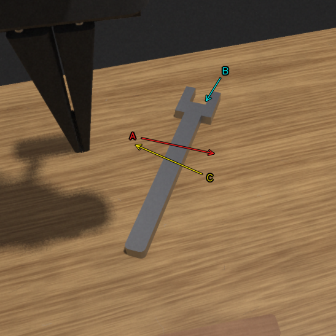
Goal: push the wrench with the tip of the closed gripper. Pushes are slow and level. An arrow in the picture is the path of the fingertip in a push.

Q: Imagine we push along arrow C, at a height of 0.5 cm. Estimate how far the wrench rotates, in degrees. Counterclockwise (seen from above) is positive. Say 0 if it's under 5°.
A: -32
